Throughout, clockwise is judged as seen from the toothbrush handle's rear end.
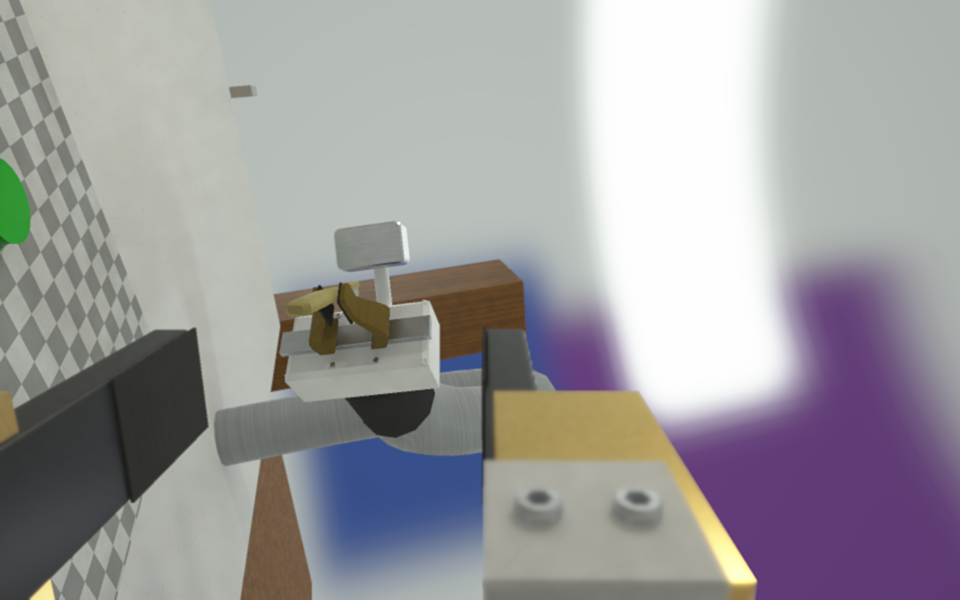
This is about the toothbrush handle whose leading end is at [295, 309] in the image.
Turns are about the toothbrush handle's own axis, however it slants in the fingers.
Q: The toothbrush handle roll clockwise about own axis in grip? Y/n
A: No

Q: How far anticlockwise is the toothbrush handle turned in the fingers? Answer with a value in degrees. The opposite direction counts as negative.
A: 5
